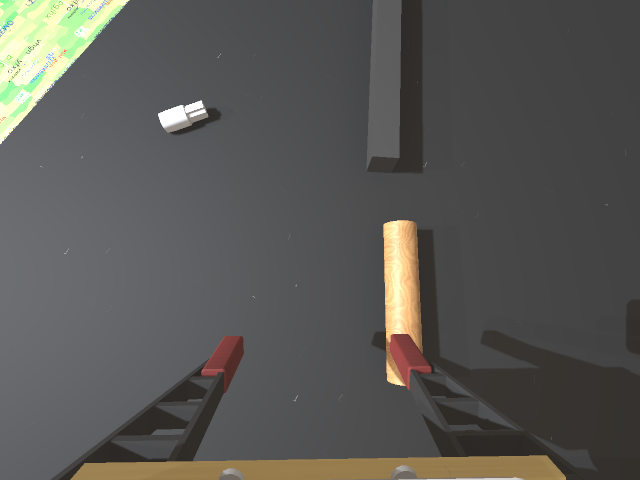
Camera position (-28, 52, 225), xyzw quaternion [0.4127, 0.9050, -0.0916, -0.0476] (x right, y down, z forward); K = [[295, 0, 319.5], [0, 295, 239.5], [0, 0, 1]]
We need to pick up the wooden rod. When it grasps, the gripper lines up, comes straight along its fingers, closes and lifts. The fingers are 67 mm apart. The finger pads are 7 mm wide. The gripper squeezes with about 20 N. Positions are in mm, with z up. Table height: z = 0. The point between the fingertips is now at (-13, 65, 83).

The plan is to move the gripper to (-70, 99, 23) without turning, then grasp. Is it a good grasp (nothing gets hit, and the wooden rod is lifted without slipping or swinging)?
No.
